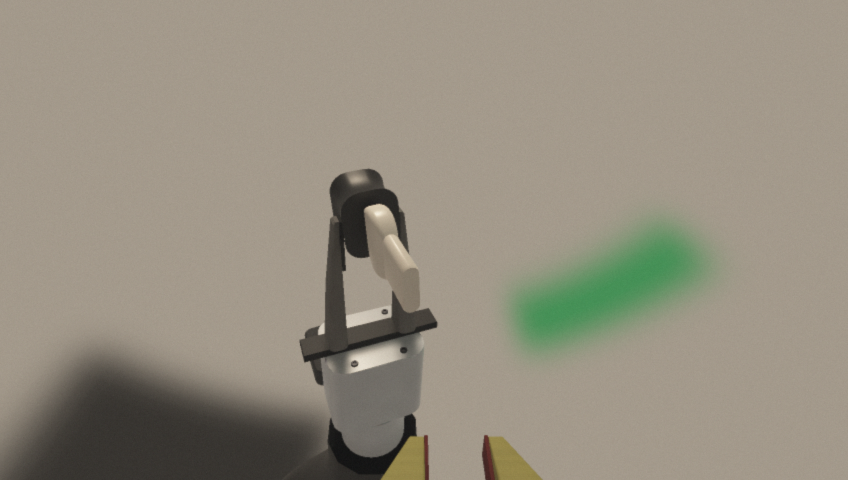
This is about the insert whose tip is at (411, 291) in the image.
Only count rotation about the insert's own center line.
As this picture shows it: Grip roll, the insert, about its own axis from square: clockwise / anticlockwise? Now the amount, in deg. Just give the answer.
4.4° anticlockwise
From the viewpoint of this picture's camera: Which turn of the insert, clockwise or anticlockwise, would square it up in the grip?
clockwise
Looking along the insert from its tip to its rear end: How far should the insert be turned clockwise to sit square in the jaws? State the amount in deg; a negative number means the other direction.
+4.4
